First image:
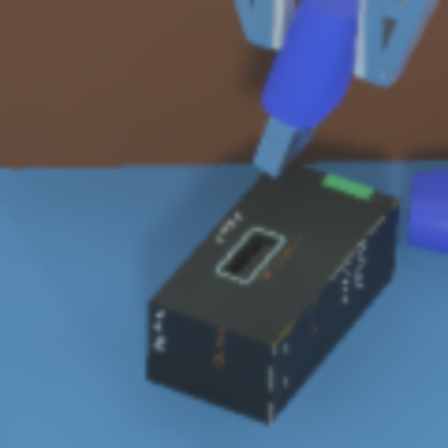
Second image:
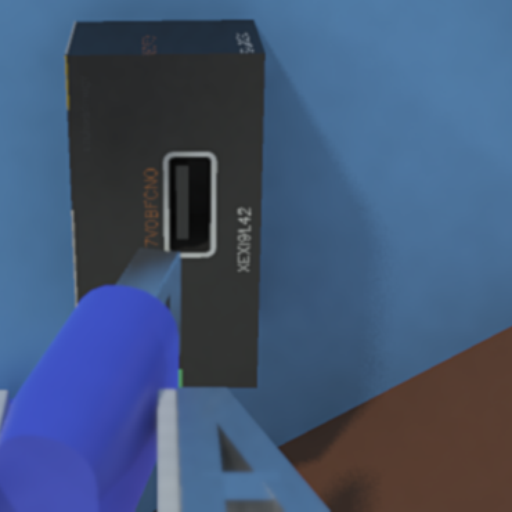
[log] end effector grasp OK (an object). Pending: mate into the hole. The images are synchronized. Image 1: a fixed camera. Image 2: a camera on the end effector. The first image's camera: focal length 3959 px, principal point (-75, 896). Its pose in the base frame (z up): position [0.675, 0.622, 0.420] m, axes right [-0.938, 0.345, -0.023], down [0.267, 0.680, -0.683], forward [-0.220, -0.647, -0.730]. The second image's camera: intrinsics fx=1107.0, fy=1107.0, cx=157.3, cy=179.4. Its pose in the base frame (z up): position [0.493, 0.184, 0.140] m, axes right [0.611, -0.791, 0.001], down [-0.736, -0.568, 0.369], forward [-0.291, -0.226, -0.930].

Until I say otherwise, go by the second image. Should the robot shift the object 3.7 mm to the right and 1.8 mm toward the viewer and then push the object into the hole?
Not yet. Swing the object's rear end 15° to the right, pivoting on its tip. Then make that move, and slide it straight in.
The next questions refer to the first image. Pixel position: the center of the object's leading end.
(281, 152)
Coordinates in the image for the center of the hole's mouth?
(250, 255)
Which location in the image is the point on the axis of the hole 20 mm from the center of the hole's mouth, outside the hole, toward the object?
(255, 155)
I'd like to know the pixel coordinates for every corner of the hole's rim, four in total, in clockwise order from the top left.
(254, 229), (282, 239), (246, 281), (218, 271)
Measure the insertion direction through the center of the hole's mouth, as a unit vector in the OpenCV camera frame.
[0.02, 0.68, 0.73]
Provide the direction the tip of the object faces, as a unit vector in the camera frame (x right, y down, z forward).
[-0.21, 0.57, 0.79]
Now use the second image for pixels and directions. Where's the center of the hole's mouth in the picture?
(189, 205)
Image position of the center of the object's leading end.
(160, 300)
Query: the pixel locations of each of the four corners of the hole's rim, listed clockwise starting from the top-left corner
(168, 156), (211, 156), (211, 252), (168, 253)
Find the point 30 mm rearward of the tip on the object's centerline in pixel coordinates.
(64, 475)
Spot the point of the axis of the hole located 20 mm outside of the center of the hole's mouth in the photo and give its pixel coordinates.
(195, 280)
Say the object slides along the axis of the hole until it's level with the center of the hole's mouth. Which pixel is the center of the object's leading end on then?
(159, 220)
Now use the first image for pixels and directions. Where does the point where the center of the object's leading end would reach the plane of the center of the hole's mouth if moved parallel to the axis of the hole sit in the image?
(276, 255)
